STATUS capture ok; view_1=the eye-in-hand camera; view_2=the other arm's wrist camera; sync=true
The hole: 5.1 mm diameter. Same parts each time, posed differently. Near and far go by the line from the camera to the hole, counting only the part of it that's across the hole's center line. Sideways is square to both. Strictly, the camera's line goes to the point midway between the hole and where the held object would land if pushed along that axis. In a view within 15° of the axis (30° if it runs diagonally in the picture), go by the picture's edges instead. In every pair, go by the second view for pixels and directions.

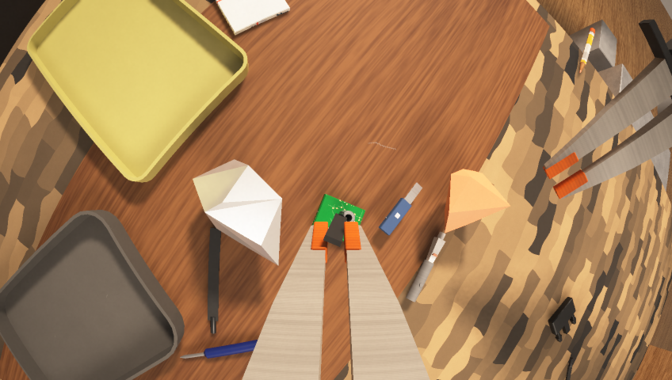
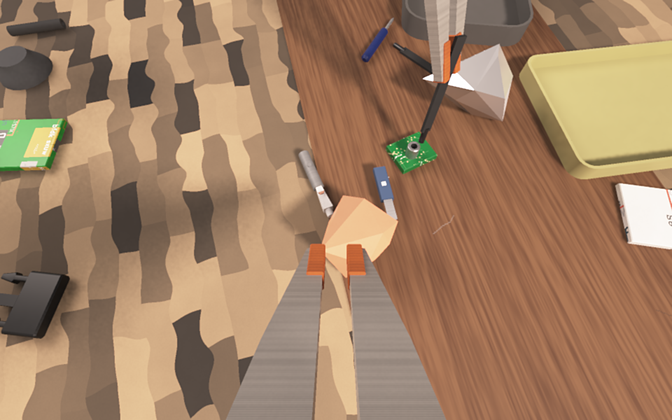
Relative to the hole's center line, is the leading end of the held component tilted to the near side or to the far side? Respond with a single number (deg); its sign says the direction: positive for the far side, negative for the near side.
-16

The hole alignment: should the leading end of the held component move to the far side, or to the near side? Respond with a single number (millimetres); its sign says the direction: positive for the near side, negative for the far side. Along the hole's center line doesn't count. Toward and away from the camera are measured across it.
4.2
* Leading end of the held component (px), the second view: (421,141)
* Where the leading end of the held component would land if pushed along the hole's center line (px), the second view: (420,143)

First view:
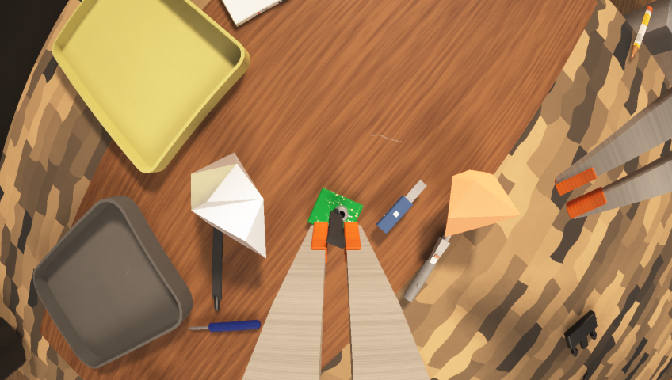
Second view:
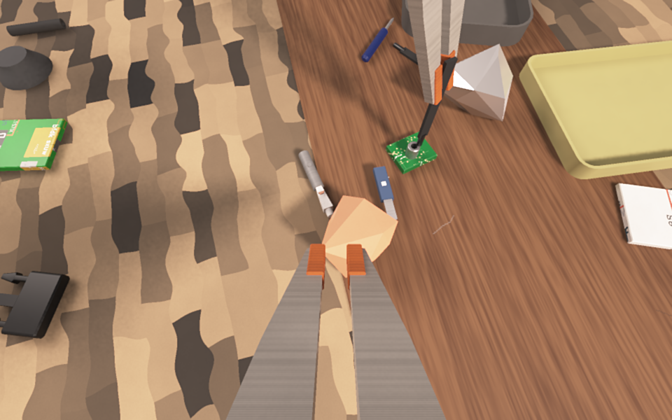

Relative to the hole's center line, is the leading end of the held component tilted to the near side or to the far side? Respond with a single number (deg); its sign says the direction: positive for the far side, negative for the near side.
0

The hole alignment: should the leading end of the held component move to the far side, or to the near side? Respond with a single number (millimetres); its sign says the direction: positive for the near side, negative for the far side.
2.7
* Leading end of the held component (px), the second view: (419,144)
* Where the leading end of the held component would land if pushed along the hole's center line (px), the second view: (419,144)

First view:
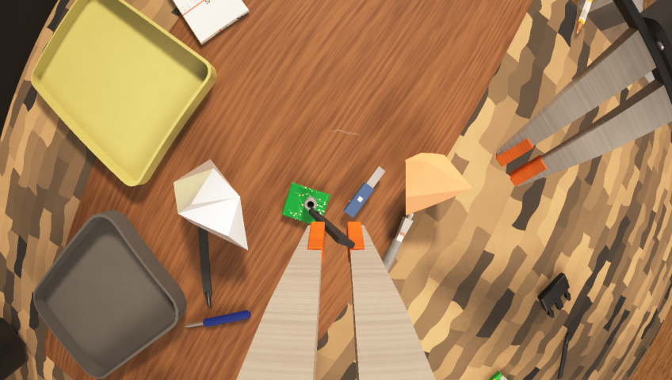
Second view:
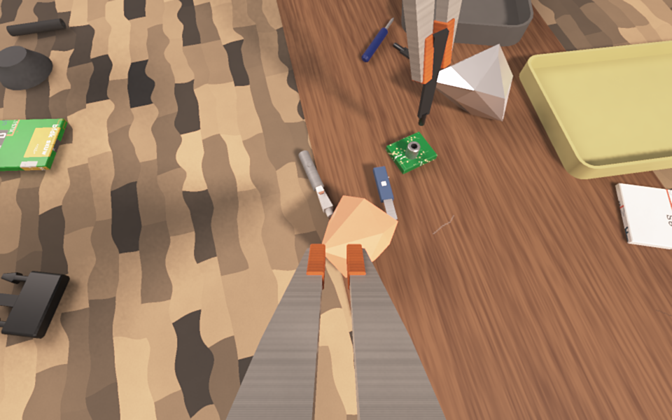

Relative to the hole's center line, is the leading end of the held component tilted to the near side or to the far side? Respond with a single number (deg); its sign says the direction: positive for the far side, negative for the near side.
9

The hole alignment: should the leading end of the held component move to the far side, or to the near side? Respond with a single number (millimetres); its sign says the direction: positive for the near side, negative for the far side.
-0.9
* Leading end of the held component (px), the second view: (421,123)
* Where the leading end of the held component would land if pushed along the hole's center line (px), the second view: (413,146)

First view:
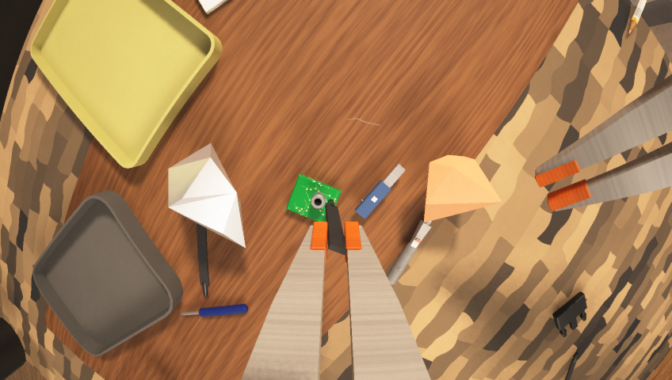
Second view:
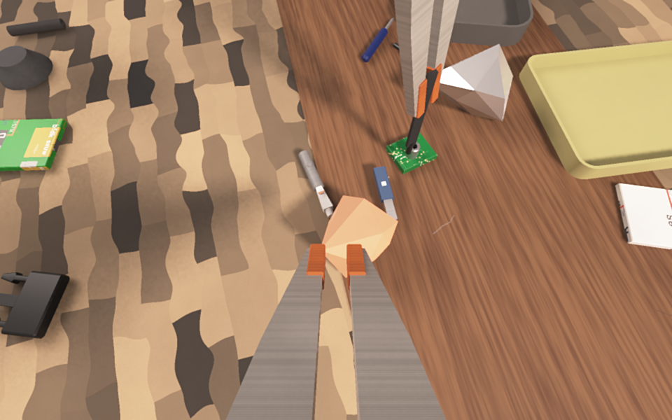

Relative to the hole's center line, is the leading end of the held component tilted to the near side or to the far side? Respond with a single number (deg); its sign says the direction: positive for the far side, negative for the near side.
3

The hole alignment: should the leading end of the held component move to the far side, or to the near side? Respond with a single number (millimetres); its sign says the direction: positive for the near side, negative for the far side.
-8.0
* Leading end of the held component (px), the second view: (408,152)
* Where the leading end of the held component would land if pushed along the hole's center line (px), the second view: (407,153)
